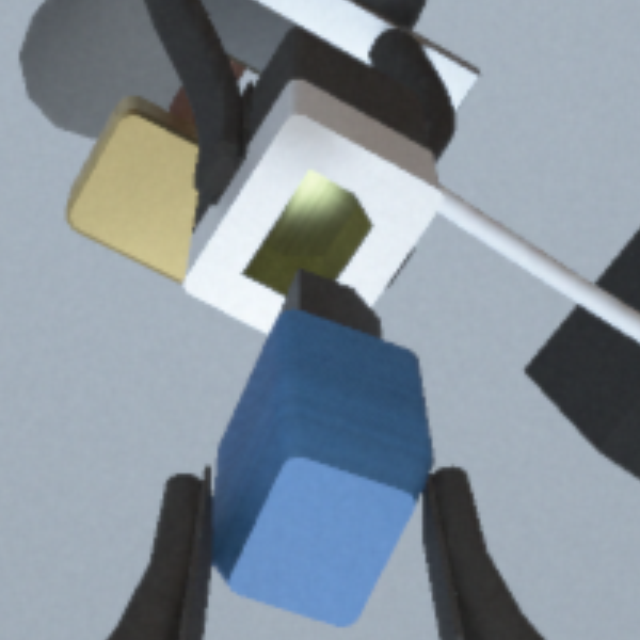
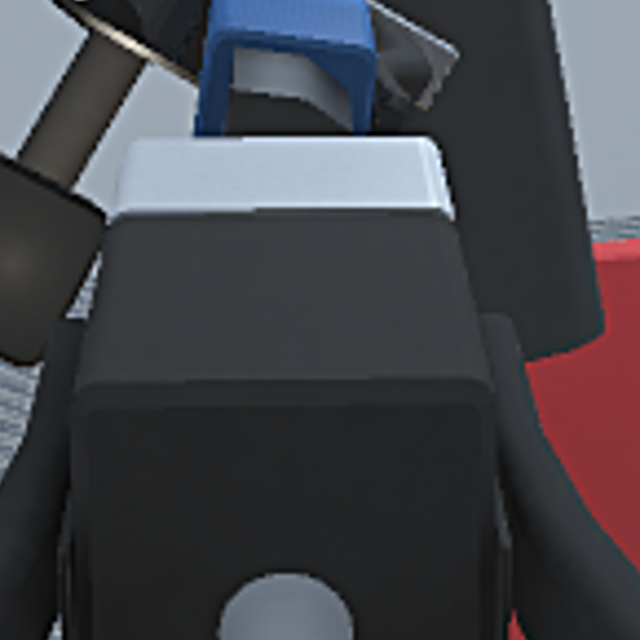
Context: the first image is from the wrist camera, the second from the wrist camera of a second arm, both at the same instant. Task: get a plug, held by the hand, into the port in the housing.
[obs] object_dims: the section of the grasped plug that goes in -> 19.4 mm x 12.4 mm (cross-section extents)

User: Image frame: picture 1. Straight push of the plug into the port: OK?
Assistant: Not yet. Turn the plug 8.9 degrees clockwise, as seen from its rear end. Then push it straight in.
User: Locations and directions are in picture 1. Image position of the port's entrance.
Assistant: [312, 242]
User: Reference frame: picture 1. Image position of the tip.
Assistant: [315, 345]
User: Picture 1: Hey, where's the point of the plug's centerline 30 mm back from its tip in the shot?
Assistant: [319, 487]
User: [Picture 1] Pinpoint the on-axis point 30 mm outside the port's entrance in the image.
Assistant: [315, 346]
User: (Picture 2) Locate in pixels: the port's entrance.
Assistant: [281, 325]
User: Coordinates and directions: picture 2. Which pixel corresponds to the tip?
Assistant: [281, 190]
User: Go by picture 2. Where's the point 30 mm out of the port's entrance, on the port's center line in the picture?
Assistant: [280, 189]
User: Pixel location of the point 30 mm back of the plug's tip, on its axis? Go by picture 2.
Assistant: [279, 89]
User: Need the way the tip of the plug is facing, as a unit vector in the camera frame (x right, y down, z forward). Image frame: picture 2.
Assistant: [0.00, 0.21, -0.98]
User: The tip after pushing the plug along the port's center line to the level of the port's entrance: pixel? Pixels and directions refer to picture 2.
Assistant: [282, 324]
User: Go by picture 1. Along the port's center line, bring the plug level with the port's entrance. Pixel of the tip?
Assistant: [312, 243]
